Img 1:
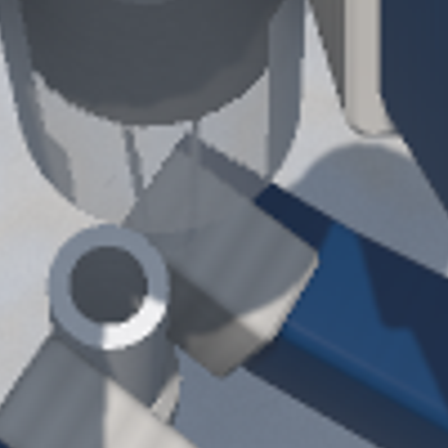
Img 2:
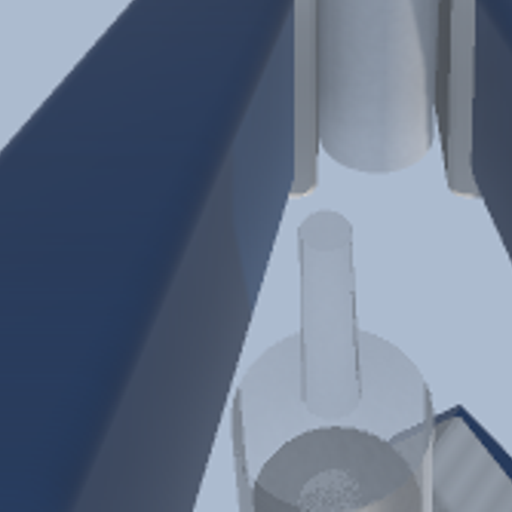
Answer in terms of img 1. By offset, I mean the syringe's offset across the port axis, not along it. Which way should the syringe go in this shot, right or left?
It should go left.

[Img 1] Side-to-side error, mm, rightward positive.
4.7 mm

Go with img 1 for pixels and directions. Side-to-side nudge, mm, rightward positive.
-4.7 mm

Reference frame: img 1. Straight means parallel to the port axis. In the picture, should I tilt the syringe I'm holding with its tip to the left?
Yes

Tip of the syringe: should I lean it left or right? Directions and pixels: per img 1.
Left.

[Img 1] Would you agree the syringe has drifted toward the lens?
No

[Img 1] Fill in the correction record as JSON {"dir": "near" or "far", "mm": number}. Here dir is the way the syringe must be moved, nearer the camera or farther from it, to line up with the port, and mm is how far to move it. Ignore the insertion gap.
{"dir": "near", "mm": 2.2}
